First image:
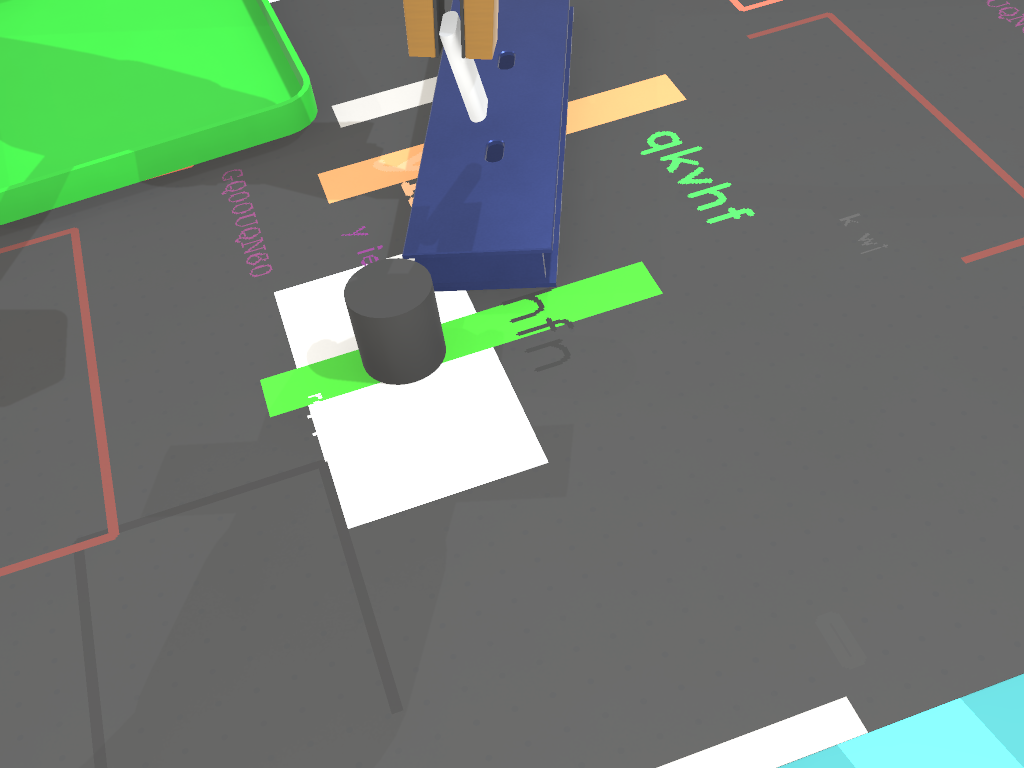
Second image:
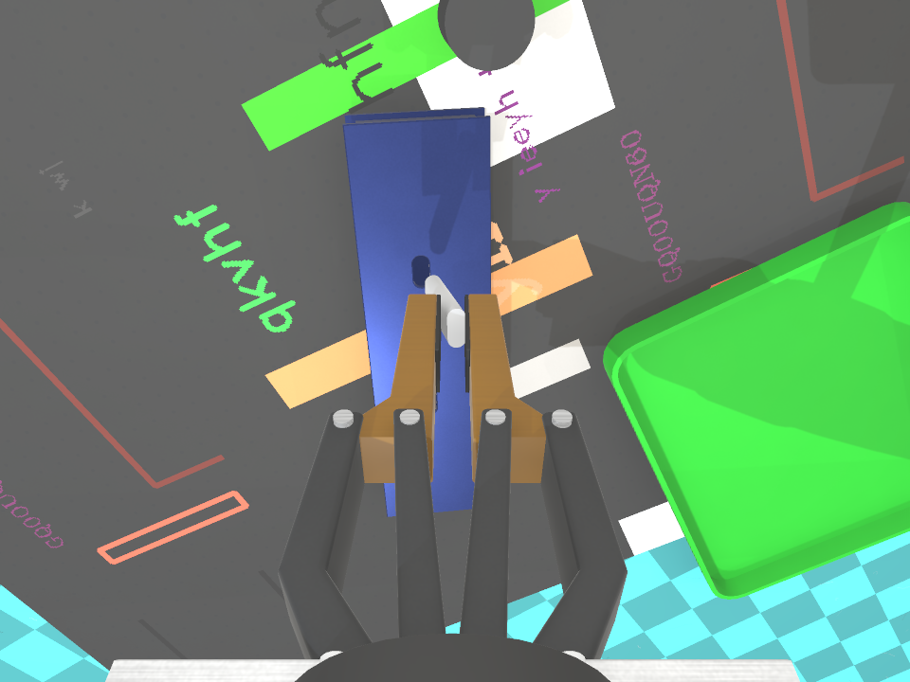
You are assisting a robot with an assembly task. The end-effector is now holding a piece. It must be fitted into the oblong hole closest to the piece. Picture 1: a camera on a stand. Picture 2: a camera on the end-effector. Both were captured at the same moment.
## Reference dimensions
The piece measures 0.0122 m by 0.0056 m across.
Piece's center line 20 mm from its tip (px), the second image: (445, 310)
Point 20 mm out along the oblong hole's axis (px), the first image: (487, 101)
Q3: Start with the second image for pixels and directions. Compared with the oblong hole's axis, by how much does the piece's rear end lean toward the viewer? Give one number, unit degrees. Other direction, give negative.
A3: 8
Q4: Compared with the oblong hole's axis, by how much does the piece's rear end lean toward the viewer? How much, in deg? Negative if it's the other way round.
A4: 8
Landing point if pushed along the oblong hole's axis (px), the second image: (430, 272)
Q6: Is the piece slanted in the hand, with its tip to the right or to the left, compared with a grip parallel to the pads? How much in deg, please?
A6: 12° left
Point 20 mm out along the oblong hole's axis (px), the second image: (424, 296)
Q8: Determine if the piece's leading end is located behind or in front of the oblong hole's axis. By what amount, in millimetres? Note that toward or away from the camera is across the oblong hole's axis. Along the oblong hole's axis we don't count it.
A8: 0.6 mm behind
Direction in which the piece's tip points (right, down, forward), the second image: [-0.21, -0.35, 0.91]
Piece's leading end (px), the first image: (479, 109)
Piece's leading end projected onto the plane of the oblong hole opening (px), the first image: (485, 150)
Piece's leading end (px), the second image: (433, 292)
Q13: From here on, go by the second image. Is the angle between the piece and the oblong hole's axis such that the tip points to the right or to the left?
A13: Left
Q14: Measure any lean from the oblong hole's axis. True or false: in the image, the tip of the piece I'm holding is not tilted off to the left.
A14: False
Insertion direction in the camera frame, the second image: [-0.09, -0.49, 0.86]
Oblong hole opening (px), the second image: (421, 272)
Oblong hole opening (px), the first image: (494, 150)
